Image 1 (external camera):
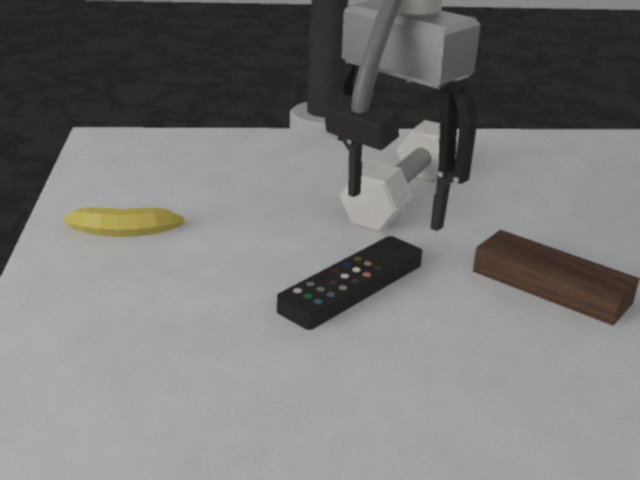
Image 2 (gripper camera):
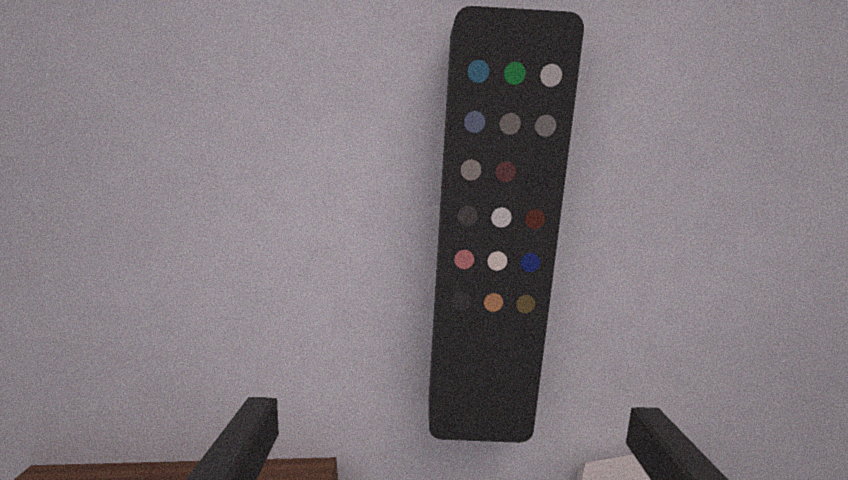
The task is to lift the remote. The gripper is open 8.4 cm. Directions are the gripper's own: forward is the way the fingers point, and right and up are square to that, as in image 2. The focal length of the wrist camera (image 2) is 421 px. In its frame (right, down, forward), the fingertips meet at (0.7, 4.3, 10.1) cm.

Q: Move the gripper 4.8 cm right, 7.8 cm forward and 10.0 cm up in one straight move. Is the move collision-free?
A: No

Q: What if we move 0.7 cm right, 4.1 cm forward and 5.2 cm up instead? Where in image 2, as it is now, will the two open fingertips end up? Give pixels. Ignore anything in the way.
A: (339, 183) and (611, 192)
